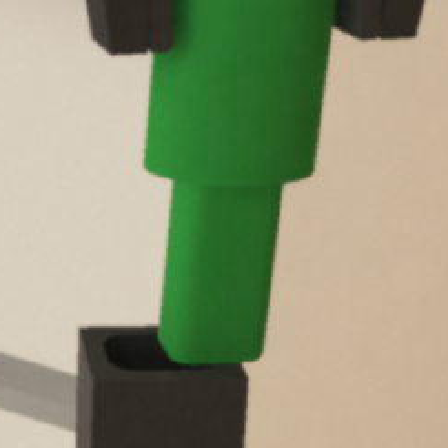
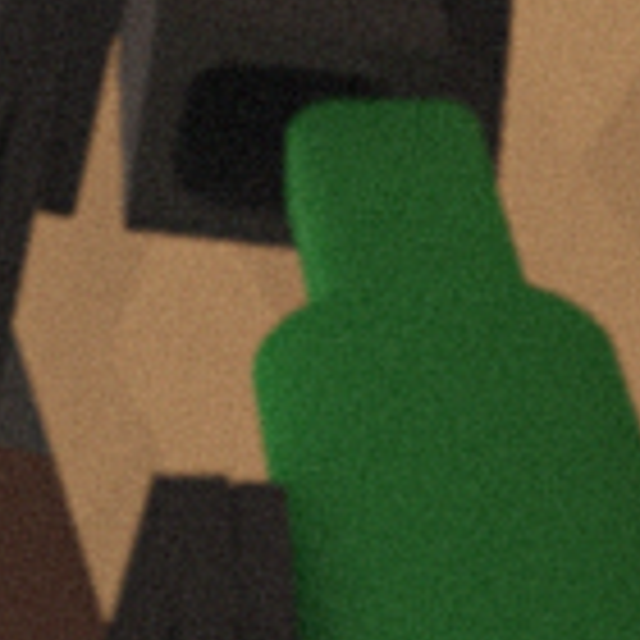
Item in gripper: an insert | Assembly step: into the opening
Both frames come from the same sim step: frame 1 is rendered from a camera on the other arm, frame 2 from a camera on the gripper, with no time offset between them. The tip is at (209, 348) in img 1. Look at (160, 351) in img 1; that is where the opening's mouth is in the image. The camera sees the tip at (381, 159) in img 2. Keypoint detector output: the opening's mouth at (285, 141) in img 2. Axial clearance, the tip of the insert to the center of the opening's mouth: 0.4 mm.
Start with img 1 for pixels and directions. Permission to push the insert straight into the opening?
Not yet. Tilt the insert's rear end 3 degrees left, pivoting on its tip. Turn it 7 degrees clockwise, as seen from its rear end. Move the insert 0.0047 m left and 0.0008 m closer to the camera. Then slide it straight in.
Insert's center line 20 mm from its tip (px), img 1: (230, 151)
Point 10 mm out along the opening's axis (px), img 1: (164, 255)
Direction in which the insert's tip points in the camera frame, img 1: [-0.05, 0.95, 0.31]
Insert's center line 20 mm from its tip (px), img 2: (439, 388)
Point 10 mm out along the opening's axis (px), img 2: (299, 243)
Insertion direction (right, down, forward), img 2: [0.01, -0.34, 0.94]
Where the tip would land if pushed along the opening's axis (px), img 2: (381, 156)
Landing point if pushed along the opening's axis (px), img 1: (209, 351)
